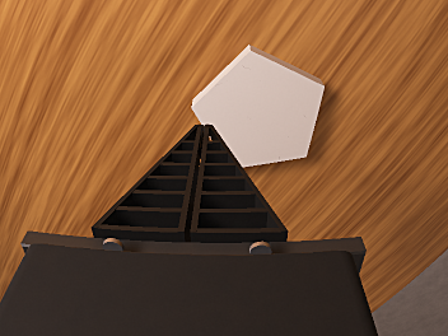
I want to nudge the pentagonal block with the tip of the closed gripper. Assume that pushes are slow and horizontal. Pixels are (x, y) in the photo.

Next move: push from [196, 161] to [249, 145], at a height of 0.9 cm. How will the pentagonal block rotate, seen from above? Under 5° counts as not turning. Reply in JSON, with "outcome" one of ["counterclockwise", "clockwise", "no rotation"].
{"outcome": "counterclockwise"}

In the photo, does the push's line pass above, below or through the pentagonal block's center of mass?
Below it
